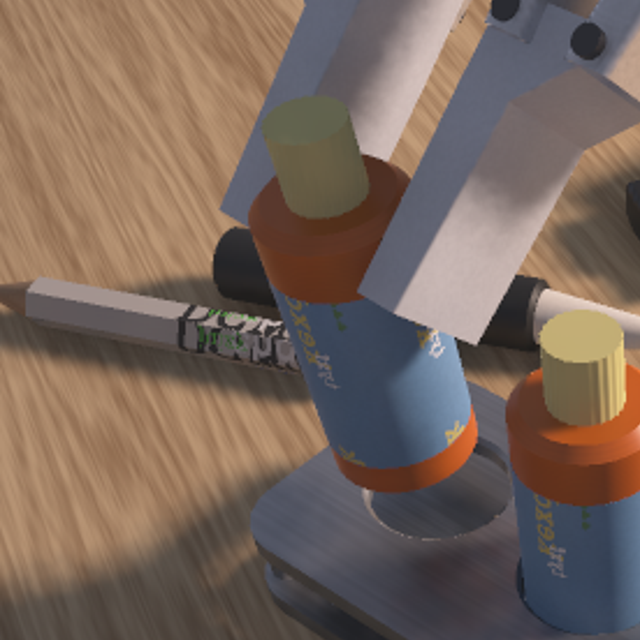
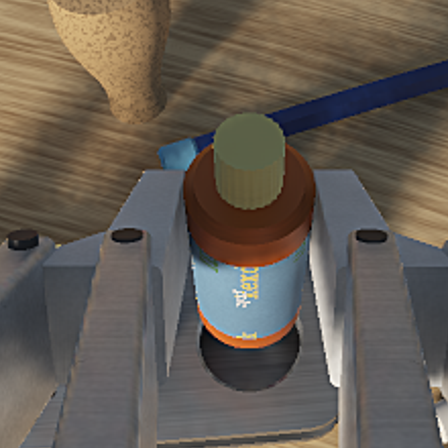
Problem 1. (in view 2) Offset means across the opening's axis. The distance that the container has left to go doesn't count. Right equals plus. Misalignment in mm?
1.0 mm

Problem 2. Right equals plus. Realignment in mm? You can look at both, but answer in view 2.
-1.0 mm

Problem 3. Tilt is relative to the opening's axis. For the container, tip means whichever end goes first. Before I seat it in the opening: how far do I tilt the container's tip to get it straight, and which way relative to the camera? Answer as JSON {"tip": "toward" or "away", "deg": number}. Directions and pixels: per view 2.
{"tip": "away", "deg": 4}

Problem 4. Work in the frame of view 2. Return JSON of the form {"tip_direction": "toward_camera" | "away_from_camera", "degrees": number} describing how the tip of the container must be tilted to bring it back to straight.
{"tip_direction": "away_from_camera", "degrees": 4}

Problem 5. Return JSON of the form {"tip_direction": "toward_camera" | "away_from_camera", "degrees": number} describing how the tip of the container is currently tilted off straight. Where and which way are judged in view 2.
{"tip_direction": "toward_camera", "degrees": 4}

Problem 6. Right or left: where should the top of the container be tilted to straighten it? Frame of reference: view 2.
left

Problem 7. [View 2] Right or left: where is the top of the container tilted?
right

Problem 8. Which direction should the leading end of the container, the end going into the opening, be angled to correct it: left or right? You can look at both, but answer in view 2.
right

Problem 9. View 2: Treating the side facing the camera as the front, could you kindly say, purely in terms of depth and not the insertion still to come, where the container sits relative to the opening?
Behind it

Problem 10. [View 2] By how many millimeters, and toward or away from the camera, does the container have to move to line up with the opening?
4.8 mm toward the camera.

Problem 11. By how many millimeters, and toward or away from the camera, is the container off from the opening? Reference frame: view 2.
4.8 mm away from the camera.
